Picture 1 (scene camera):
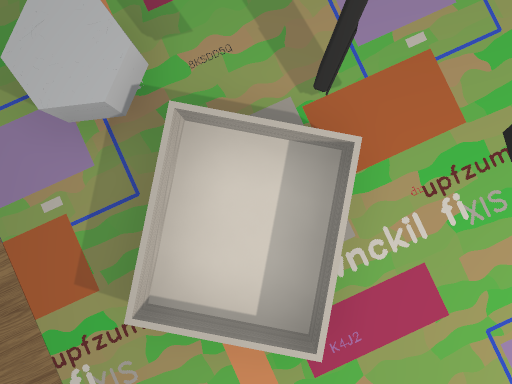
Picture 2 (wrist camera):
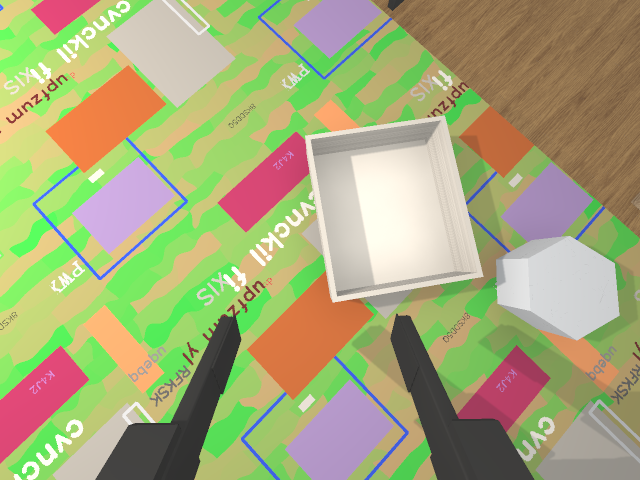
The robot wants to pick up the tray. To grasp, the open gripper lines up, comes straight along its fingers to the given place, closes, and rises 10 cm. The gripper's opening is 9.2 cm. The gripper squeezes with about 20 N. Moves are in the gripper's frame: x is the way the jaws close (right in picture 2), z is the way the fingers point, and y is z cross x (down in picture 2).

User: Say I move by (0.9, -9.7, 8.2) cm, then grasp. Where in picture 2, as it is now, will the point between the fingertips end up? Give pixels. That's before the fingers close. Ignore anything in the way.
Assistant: (329, 137)

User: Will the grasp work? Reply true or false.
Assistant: false
